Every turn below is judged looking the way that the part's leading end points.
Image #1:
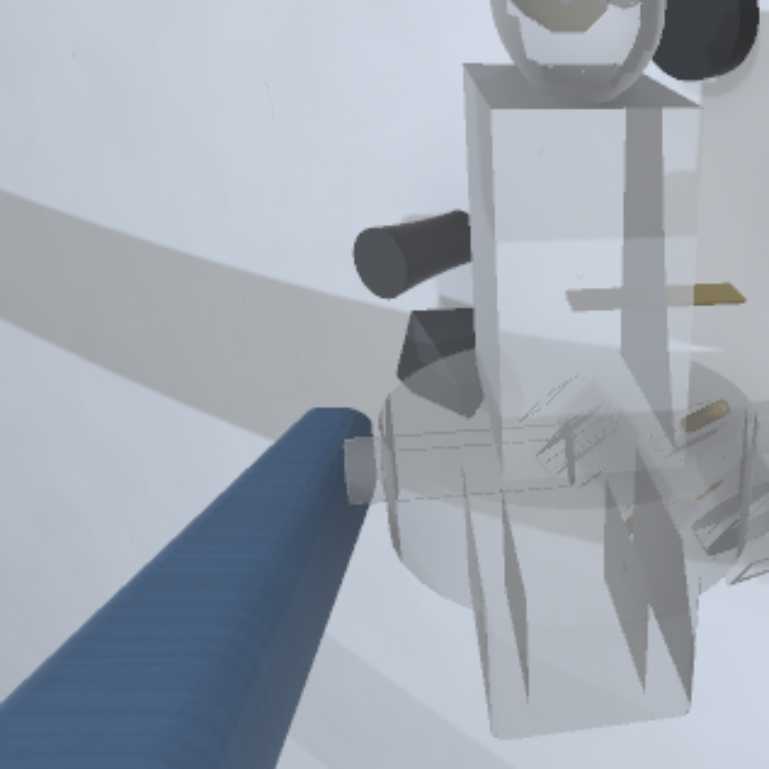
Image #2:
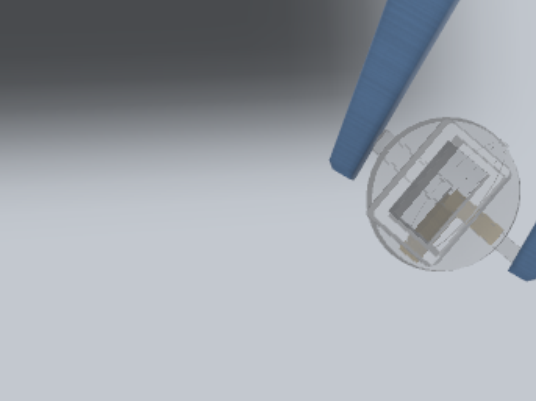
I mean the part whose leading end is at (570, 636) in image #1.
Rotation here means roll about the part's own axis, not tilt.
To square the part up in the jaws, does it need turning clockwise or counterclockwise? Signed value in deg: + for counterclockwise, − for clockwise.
-10

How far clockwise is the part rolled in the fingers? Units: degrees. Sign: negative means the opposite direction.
-10
